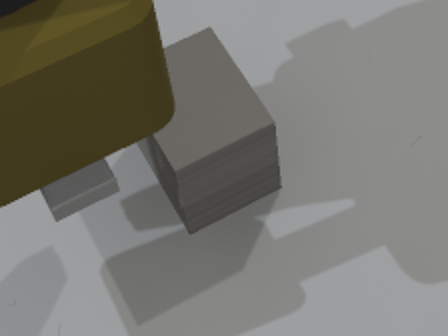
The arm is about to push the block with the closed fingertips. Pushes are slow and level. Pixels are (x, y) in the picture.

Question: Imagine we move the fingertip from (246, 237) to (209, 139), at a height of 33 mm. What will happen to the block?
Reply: It slides along with almost no turn.
